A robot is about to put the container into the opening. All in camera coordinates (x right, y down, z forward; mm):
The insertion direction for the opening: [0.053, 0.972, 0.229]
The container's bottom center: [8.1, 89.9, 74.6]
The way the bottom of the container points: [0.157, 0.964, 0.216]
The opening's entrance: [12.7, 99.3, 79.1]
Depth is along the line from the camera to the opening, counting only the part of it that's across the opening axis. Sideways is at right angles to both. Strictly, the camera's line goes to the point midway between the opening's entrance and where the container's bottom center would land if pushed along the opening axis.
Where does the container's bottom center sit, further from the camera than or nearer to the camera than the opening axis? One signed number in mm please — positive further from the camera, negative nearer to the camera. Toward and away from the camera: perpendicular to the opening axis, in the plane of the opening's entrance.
-2.6
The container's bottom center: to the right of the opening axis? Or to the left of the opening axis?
left
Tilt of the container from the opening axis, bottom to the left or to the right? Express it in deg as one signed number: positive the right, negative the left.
6
